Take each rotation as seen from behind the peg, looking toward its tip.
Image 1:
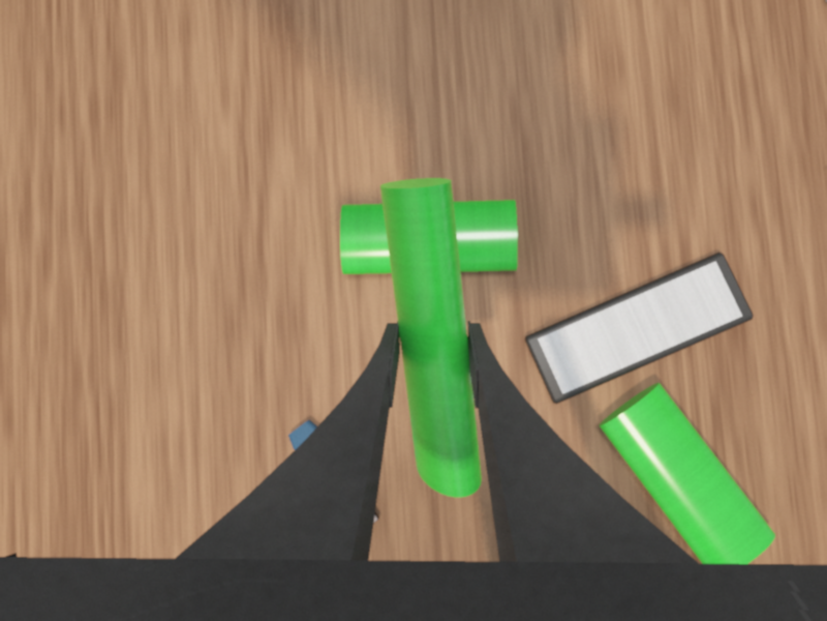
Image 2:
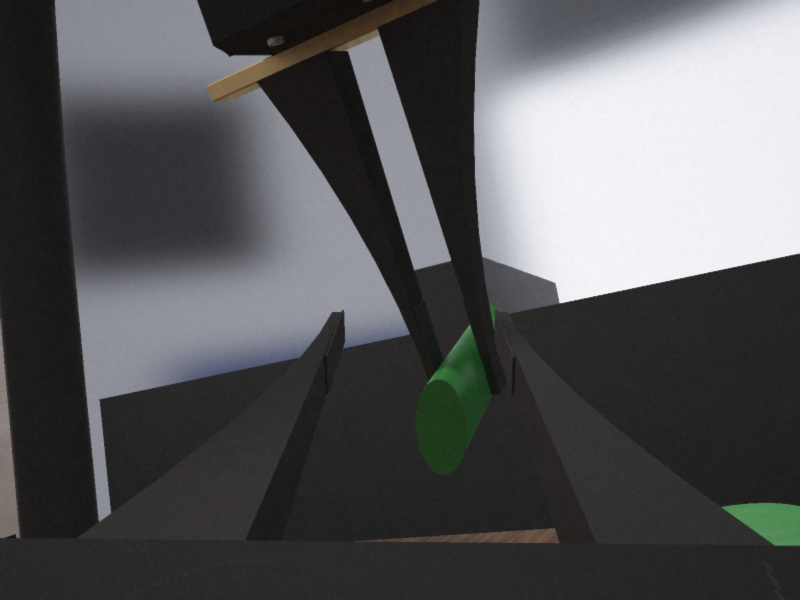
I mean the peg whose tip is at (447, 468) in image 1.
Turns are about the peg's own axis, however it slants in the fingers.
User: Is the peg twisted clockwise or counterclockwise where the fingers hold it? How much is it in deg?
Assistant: 15.9° counterclockwise
